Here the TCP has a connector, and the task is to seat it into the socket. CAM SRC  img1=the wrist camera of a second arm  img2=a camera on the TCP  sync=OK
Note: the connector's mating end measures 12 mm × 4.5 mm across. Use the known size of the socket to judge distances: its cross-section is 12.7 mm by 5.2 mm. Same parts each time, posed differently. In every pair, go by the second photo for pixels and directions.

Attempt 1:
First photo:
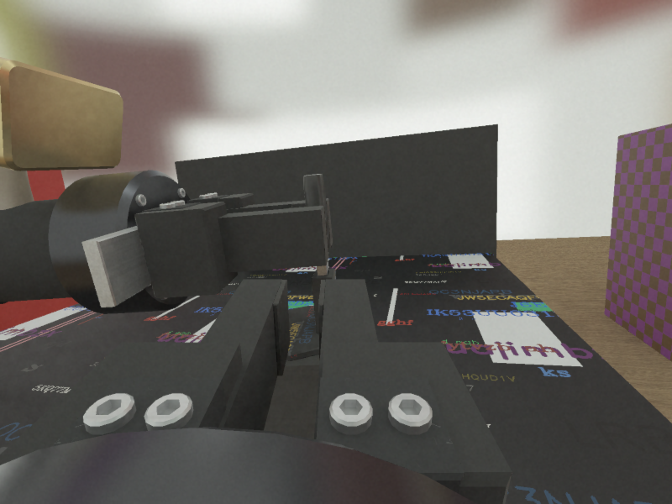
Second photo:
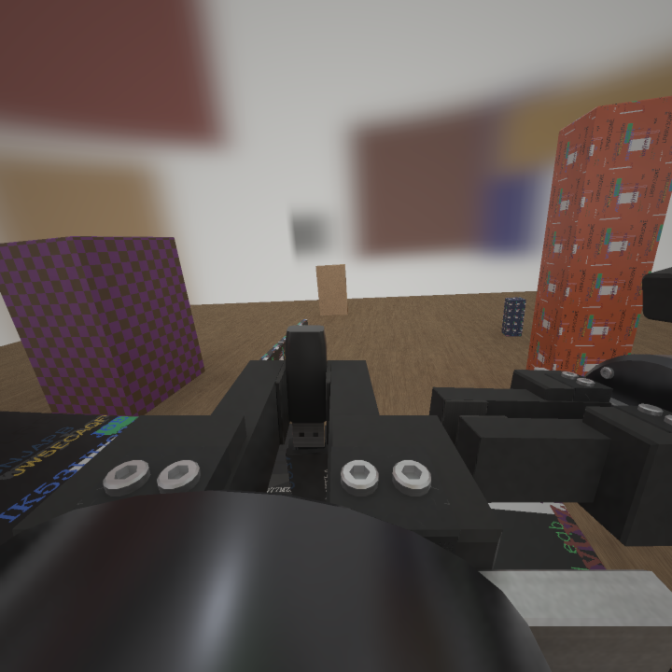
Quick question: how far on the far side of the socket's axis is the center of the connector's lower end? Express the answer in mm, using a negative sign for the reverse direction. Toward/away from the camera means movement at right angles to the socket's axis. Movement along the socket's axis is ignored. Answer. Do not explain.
0
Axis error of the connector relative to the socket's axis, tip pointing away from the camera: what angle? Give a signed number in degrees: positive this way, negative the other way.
1.0
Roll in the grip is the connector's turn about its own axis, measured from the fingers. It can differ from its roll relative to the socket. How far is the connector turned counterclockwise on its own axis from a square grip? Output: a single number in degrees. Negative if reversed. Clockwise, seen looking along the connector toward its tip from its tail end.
0.0
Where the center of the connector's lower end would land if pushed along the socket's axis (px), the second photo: (309, 444)
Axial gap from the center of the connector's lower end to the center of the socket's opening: 1 mm

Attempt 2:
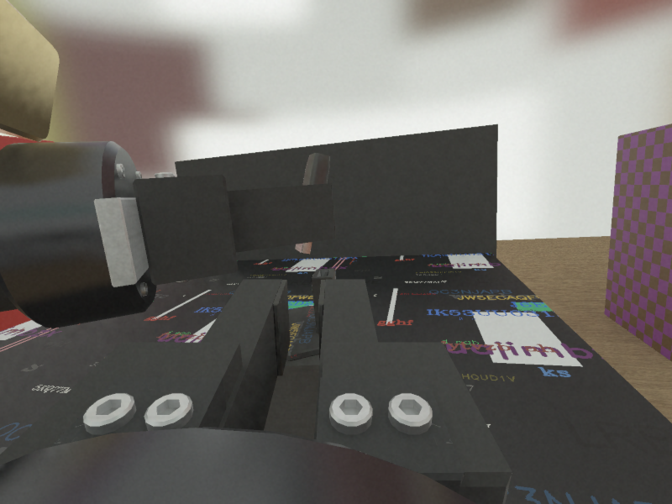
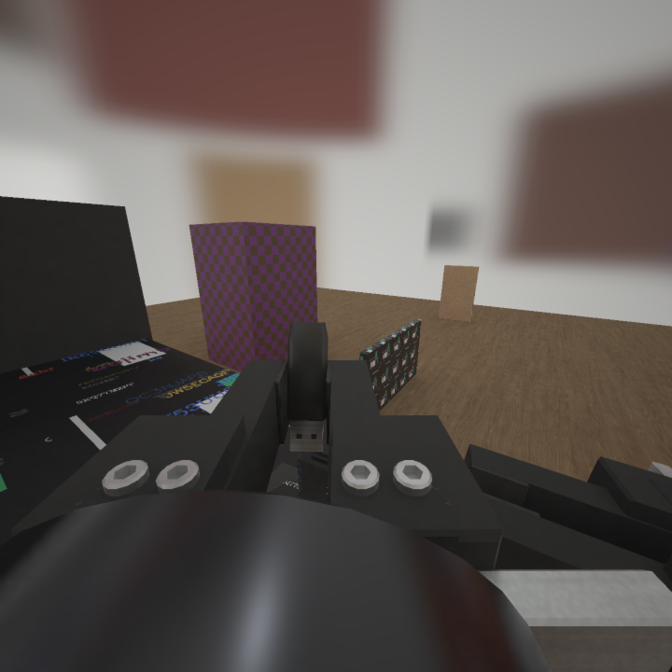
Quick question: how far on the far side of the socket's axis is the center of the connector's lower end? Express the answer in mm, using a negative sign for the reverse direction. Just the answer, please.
-8
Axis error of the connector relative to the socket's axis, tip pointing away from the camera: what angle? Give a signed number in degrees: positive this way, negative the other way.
-15.9
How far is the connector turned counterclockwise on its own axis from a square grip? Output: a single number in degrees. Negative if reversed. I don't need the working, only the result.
0.2
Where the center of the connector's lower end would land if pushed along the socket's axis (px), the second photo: (307, 473)
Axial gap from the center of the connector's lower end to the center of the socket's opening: 11 mm

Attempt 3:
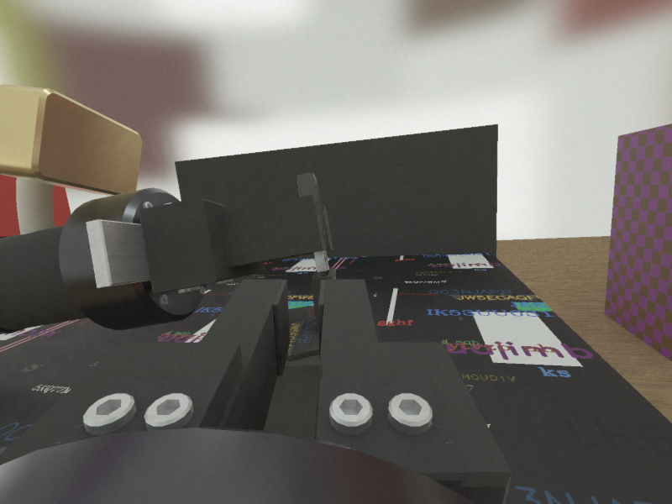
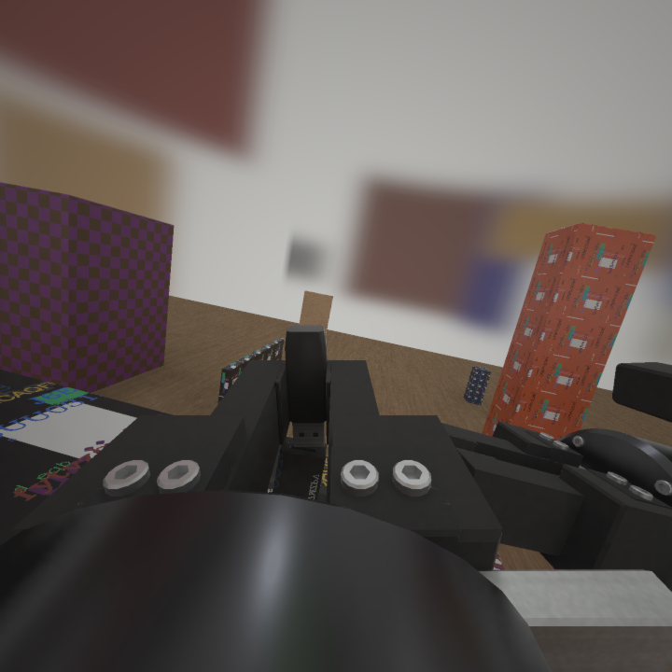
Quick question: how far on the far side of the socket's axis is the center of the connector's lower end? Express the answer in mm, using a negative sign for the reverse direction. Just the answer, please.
0
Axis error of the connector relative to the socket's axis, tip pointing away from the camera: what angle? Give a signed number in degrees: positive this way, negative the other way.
6.7
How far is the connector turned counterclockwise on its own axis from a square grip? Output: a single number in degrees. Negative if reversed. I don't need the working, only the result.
0.3
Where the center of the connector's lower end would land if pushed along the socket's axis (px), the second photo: (308, 446)
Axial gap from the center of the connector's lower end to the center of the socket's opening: 1 mm
